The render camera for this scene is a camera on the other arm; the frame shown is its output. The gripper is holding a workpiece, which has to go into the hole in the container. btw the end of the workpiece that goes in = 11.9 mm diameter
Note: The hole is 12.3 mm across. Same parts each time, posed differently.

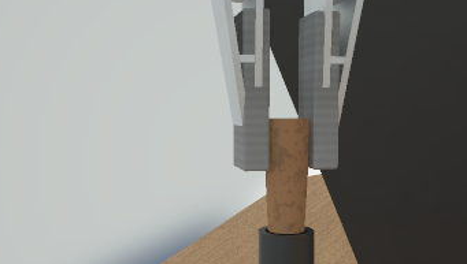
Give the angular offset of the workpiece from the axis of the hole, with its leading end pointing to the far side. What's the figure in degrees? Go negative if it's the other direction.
0.0

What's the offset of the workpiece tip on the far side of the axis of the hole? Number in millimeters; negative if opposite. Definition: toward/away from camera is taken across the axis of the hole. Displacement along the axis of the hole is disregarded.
0
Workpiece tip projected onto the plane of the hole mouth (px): (286, 230)
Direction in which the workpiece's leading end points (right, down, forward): [0.00, 1.00, 0.10]

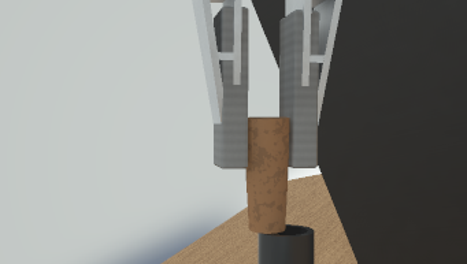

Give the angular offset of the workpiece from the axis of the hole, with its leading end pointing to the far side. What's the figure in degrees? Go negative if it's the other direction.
2.1

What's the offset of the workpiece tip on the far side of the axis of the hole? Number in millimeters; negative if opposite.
0
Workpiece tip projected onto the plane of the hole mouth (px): (267, 230)
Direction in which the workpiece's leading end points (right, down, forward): [0.01, 0.99, 0.14]

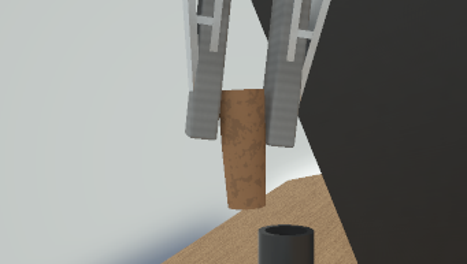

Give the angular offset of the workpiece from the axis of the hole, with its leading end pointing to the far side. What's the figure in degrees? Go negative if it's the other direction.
0.4

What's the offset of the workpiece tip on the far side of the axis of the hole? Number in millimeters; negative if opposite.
-6
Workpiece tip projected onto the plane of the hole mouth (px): (246, 234)
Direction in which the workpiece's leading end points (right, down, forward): [0.05, 0.99, 0.10]

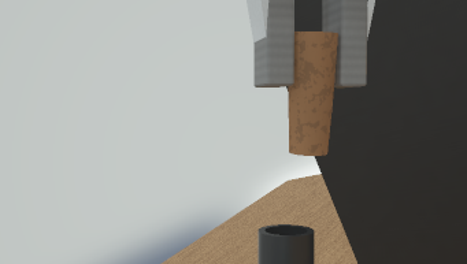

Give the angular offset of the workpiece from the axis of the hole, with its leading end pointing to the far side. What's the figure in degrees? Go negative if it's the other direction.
3.7

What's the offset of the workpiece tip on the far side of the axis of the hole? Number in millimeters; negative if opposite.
-6
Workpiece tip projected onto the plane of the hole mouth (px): (307, 235)
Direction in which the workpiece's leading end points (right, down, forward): [-0.03, 0.99, 0.17]

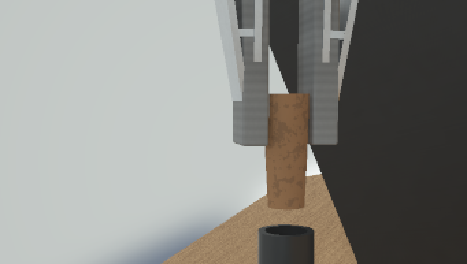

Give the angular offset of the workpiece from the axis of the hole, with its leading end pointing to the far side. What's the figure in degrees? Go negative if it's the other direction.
-0.3

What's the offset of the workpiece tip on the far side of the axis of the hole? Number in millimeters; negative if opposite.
0
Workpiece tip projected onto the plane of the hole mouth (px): (285, 230)
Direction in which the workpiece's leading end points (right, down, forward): [0.00, 1.00, 0.09]

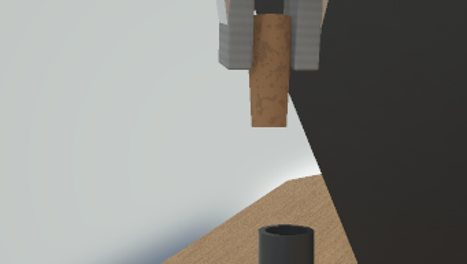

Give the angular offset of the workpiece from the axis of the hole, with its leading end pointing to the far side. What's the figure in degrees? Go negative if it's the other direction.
0.0

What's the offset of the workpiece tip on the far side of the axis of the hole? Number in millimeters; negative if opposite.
9
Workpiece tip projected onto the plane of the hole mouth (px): (268, 223)
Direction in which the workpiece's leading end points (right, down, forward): [0.00, 1.00, 0.10]

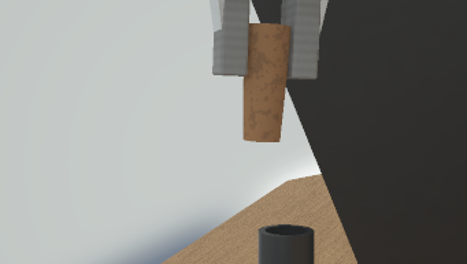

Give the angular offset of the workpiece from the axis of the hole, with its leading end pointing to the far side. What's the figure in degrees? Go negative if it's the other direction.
2.1

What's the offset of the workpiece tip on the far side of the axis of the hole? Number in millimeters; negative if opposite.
1
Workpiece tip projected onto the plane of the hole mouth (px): (261, 229)
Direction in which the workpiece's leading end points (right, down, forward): [-0.05, 0.99, 0.14]

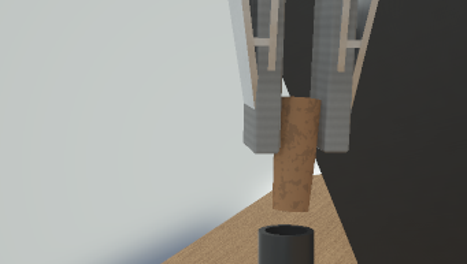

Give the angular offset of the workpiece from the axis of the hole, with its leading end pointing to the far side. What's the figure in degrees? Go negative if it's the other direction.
-4.1

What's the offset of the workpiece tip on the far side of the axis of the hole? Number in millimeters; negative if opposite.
1
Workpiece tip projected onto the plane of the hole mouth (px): (290, 229)
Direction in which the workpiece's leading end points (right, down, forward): [-0.08, 1.00, 0.03]
